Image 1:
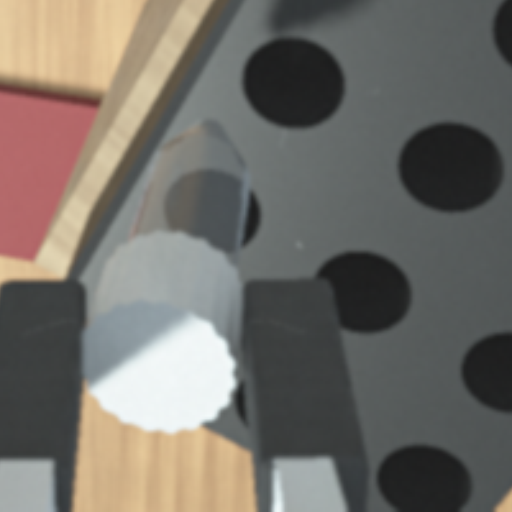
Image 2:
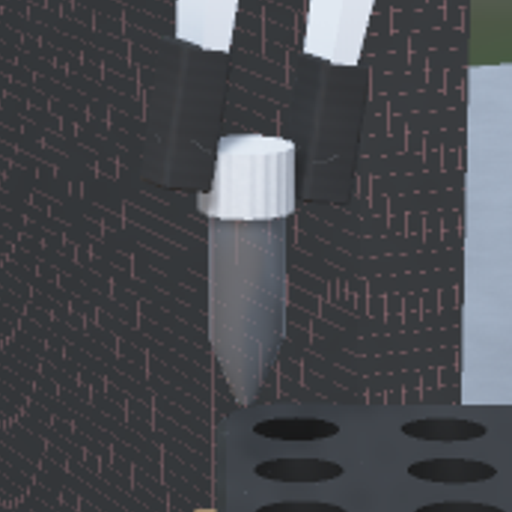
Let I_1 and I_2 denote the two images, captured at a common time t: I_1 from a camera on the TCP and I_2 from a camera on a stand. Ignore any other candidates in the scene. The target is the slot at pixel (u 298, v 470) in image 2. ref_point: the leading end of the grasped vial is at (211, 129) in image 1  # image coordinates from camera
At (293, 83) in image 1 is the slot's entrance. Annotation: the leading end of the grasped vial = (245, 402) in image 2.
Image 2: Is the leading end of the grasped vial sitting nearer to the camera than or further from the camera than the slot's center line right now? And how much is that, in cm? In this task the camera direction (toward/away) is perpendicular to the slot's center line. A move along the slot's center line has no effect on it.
nearer, 0.53 cm
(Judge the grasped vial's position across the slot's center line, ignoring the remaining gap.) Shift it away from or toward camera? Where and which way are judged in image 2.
Away
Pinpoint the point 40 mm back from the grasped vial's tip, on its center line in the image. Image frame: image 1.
(163, 333)
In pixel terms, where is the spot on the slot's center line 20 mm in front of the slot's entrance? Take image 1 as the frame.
(284, 159)
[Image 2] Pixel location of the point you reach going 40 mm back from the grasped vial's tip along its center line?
(246, 173)
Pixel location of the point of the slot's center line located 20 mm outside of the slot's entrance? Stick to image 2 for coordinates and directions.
(299, 359)
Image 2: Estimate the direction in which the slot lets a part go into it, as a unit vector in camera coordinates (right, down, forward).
[-0.02, 0.94, 0.34]
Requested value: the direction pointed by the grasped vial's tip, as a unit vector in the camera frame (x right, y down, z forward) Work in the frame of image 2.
[-0.02, 0.94, 0.34]
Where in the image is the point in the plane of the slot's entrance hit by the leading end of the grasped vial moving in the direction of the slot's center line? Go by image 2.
(245, 478)
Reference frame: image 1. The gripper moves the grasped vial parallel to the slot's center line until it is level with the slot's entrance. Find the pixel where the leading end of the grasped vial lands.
(222, 80)
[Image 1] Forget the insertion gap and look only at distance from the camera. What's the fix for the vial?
Move it toward the camera.
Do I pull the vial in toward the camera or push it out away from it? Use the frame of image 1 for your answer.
Pull it in toward the camera, 1.9 mm.
